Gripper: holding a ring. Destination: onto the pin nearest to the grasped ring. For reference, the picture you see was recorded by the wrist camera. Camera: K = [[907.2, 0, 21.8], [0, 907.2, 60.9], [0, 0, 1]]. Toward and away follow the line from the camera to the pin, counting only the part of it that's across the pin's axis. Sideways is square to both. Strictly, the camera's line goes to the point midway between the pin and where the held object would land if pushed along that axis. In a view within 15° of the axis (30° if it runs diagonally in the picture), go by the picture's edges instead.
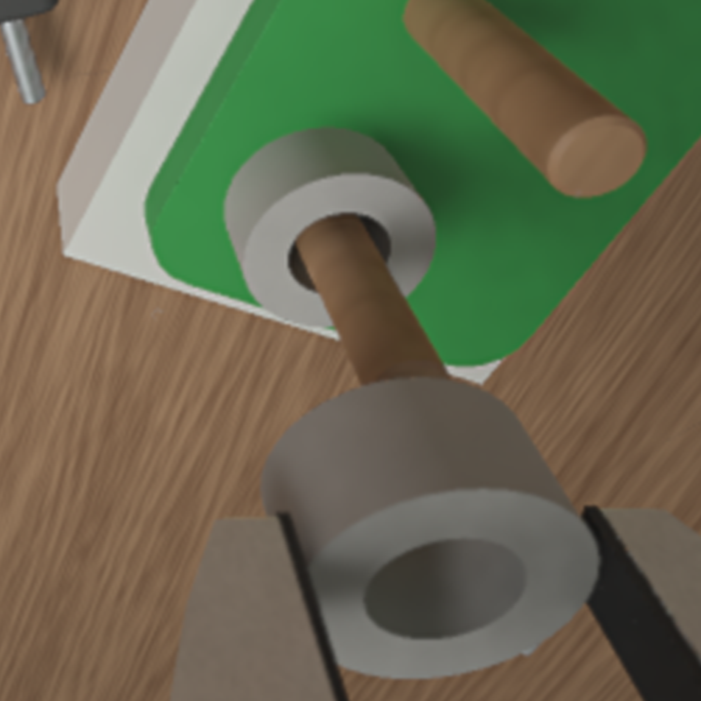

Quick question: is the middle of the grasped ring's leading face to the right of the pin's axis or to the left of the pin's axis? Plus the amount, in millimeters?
left, 5.5 mm
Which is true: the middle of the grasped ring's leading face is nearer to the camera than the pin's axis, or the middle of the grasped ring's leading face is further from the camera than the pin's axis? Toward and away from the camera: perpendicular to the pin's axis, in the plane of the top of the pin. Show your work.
Leading end at (391, 471), pin at (412, 395)
Gap along the axis ≈ 11.9 mm
Pushed straight on, it lands at (350, 381)
Its miss has a component of 34.6 px nearer to the camera
Scale that way ≈ 6.27 px/mm
Offset = 34.6 / 6.27 = 5.5 mm
=> nearer
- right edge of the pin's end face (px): (447, 382)
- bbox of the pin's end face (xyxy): [376, 368, 448, 421]
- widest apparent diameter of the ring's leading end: 270 px
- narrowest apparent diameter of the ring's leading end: 174 px
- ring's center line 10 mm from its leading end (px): (433, 565)
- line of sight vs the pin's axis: 51 degrees
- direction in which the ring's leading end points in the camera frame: [-0.02, -0.45, 0.89]
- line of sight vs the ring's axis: 54 degrees
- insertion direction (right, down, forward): [-0.02, -0.45, 0.89]
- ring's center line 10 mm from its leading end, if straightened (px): (433, 565)
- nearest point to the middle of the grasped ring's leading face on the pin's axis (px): (459, 486)
